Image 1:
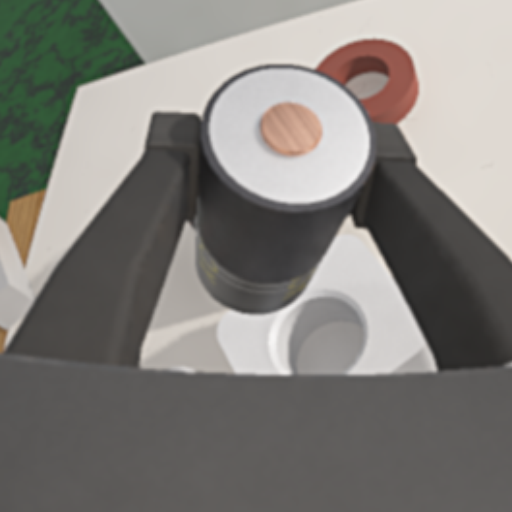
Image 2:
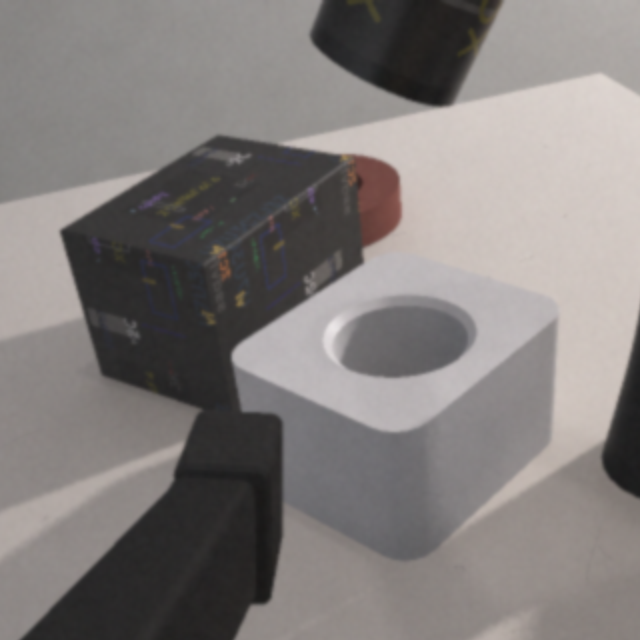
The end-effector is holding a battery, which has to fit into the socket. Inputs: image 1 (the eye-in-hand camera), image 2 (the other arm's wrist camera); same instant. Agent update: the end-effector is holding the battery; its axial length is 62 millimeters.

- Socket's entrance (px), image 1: (317, 336)
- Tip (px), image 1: (254, 258)
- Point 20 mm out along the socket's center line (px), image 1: (301, 316)
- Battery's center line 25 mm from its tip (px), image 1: (266, 217)
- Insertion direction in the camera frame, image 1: [0.47, 0.59, 0.66]
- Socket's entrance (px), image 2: (399, 334)
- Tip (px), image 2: (382, 68)
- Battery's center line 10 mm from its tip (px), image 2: (403, 20)
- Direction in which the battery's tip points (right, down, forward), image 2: [-0.38, 0.73, 0.56]
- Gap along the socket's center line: 63.8 mm
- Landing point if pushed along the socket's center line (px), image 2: (399, 333)
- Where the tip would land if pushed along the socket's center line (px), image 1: (317, 336)
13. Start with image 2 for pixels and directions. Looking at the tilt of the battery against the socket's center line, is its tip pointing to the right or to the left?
Left
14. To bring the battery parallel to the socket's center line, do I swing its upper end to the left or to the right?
Left
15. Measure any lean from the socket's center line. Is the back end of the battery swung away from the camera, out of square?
Yes
